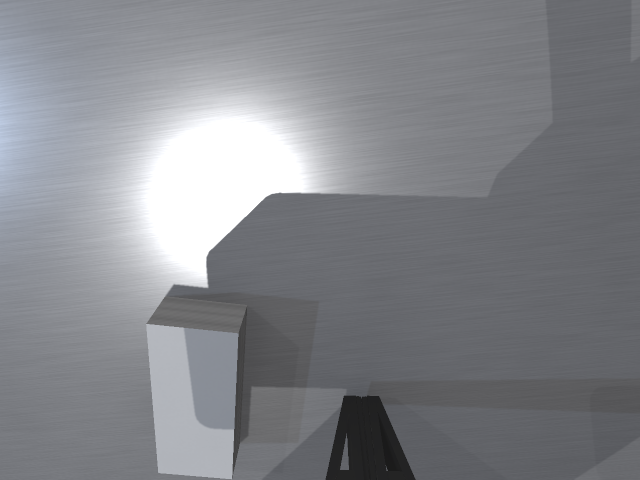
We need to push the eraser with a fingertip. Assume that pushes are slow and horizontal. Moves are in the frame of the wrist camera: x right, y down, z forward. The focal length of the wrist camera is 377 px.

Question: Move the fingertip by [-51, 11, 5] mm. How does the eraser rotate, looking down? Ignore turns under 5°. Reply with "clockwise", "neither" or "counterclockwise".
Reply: clockwise

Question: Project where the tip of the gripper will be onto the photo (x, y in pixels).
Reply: [191, 435]

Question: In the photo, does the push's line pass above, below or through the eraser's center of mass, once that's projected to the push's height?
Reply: Below it
